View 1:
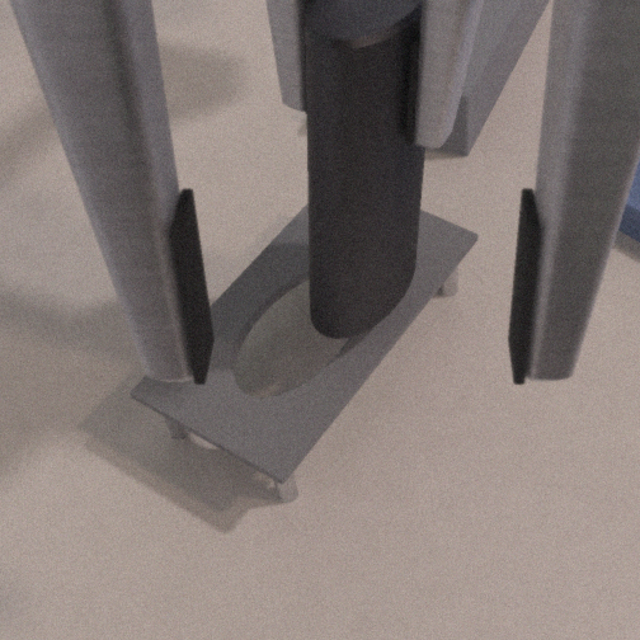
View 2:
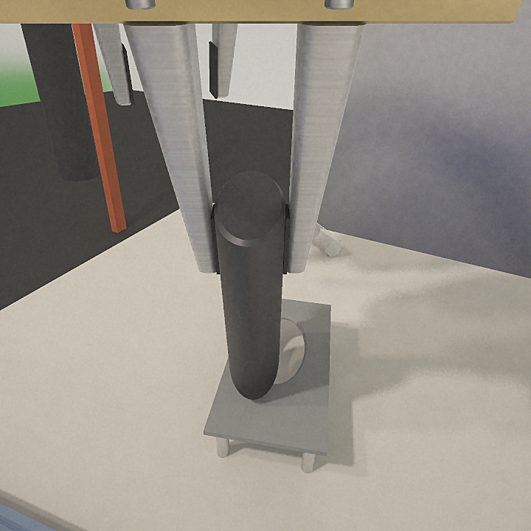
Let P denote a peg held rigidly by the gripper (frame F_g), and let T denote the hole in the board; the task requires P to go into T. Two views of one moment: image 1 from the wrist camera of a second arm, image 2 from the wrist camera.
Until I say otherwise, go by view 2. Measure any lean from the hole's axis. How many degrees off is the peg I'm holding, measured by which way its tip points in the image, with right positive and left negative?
2°
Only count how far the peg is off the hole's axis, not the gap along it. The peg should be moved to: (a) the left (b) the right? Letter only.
b
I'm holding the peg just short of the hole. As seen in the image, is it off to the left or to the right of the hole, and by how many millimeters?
To the left, 10.9 mm
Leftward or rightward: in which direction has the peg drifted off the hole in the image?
Leftward
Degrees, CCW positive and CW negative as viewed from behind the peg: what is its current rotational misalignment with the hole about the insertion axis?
10°
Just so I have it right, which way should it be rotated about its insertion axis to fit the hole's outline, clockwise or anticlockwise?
Clockwise
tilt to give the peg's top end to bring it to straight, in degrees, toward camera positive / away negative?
-9°
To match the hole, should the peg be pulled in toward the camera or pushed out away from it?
Pushed out
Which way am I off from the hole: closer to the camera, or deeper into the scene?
Closer to the camera.
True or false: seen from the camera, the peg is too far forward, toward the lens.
True
